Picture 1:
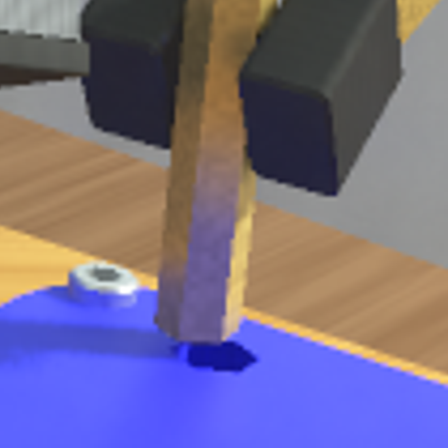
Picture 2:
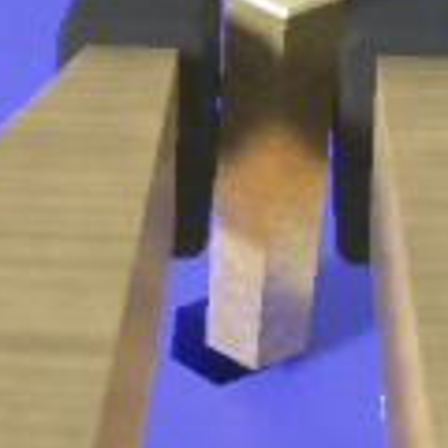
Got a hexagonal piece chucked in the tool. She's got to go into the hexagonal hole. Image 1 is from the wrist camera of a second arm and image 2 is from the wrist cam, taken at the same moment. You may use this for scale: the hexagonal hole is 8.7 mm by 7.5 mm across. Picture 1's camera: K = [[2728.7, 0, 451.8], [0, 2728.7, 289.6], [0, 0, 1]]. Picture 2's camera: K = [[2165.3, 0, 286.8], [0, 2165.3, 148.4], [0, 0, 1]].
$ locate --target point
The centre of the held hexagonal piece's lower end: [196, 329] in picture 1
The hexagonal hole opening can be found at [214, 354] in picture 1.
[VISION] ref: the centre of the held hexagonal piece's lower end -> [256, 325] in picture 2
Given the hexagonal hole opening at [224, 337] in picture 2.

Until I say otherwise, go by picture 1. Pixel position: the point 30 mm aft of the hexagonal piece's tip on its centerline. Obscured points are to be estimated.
[229, 26]
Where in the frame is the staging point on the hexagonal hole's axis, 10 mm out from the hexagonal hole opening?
[230, 256]
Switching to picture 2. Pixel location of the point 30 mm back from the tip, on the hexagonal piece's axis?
[281, 33]
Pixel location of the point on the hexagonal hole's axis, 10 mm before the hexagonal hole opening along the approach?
[225, 253]
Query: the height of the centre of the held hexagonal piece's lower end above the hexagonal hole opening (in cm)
0.18 cm
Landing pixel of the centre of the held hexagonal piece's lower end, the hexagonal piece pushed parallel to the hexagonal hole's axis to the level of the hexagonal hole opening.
[256, 340]
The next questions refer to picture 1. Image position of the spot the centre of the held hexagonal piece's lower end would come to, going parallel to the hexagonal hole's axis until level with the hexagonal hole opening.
[193, 346]
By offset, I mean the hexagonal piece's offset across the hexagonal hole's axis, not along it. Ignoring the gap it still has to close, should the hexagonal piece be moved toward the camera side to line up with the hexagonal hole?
Yes
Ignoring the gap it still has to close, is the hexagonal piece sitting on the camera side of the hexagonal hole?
No
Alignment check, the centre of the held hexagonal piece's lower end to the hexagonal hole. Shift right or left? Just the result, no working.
Right
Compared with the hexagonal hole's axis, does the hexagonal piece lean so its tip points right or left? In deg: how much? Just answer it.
Right, 2°
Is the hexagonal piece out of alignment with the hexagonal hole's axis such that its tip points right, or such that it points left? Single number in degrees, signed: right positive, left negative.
2
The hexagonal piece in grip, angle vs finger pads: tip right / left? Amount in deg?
Right, 2°
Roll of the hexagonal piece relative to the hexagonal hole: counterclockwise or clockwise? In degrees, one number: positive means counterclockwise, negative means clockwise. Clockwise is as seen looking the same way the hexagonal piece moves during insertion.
3
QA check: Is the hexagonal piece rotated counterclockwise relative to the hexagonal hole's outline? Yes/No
Yes
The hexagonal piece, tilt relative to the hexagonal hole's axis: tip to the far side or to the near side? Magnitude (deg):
Far side, 1°
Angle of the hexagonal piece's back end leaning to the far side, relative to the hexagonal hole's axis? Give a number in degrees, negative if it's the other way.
-1
